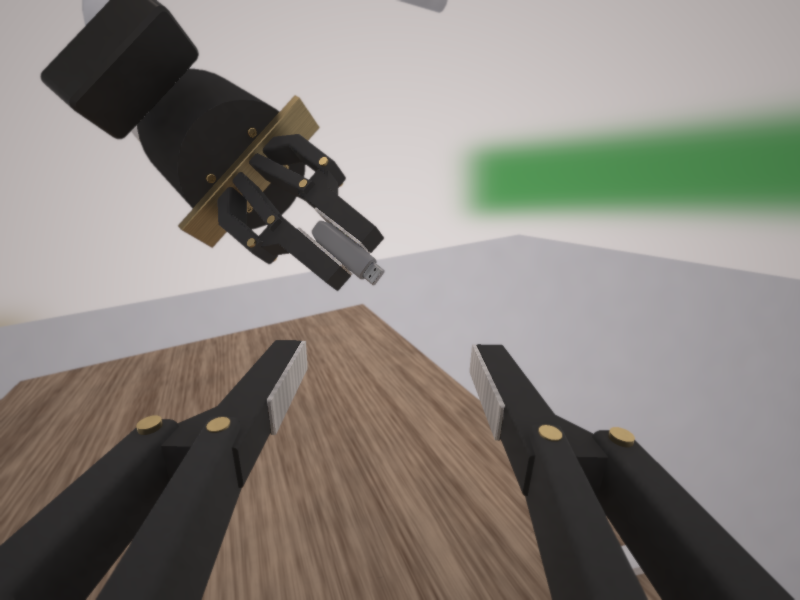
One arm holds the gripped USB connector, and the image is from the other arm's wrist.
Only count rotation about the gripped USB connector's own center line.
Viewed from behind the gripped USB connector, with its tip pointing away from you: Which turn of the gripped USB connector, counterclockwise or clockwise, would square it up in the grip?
Counterclockwise

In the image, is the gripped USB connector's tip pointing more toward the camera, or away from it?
Toward
